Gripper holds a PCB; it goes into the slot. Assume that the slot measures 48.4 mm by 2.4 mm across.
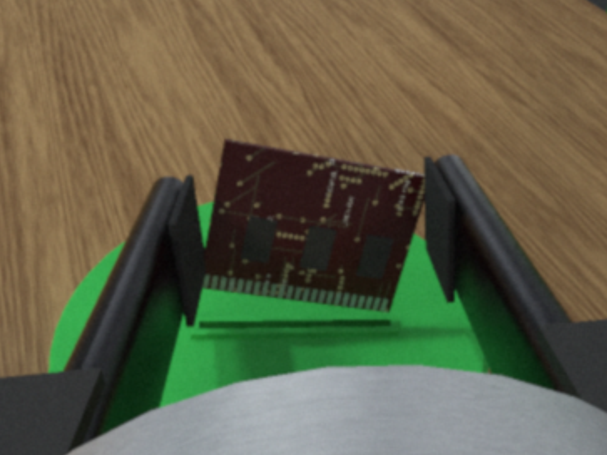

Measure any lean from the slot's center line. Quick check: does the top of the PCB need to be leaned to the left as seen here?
Yes.

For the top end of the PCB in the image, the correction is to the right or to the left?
left

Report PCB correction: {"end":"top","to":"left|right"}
{"end":"top","to":"left"}

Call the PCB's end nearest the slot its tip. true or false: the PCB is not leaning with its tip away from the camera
true

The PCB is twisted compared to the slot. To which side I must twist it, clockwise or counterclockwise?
Clockwise

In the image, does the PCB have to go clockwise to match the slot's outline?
Yes.
